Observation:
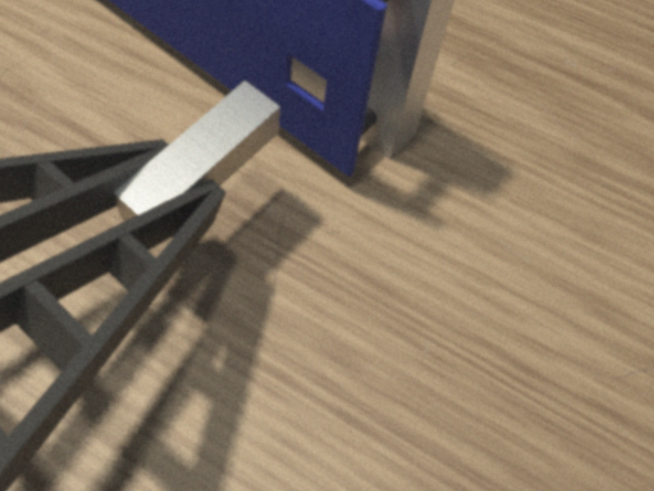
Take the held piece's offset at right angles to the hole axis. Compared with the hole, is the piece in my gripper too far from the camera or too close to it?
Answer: It's too close to the camera.
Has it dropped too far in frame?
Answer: No
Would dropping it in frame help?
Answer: Yes
